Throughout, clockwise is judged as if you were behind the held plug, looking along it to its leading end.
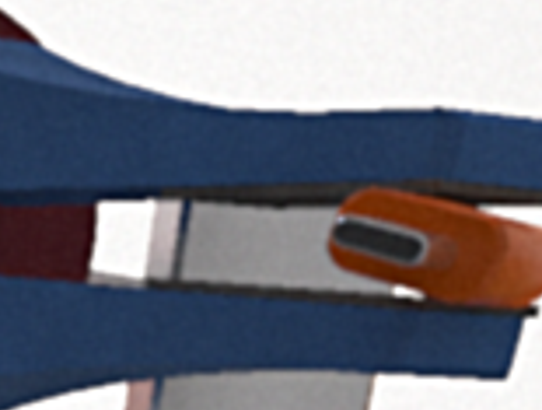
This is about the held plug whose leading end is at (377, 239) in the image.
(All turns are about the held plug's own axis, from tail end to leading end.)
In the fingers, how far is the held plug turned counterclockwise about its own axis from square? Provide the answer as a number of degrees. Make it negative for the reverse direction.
+12

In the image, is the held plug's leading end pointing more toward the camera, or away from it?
Toward
